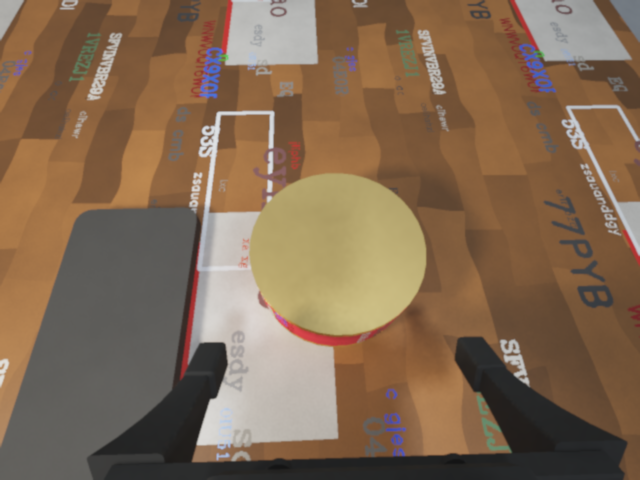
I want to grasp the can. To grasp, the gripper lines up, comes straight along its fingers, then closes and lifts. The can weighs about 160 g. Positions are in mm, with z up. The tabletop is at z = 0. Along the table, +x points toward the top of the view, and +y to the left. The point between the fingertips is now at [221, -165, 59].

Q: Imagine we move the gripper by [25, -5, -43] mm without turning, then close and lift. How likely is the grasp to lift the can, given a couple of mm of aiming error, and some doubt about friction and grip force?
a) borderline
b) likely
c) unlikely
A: a
